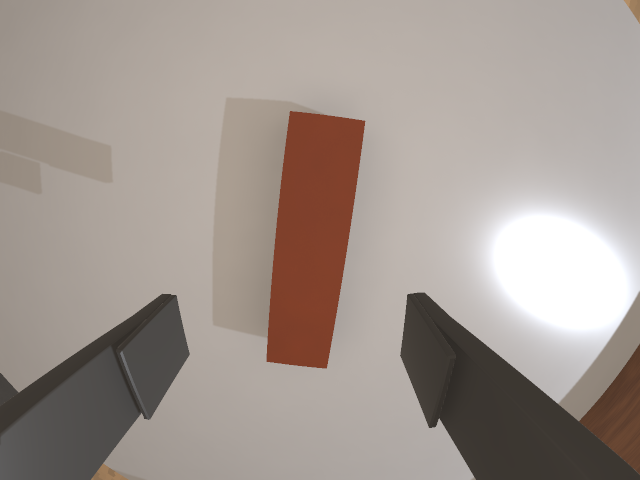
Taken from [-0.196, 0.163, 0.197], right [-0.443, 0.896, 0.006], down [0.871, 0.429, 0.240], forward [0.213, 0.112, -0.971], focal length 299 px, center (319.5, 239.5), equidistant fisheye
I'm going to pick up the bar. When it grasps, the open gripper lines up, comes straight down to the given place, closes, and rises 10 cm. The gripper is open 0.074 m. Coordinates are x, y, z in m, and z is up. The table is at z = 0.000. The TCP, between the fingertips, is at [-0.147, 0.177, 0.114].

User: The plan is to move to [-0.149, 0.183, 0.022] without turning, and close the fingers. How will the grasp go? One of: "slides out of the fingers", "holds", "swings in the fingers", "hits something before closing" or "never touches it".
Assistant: holds

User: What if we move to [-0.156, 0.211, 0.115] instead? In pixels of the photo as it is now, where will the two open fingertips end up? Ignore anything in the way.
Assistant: [283, 349] and [489, 335]

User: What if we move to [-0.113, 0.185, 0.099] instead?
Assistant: [195, 373] and [364, 377]

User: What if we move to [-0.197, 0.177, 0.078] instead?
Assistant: [258, 183] and [437, 182]

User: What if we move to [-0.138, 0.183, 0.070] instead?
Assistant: [225, 301] and [379, 299]
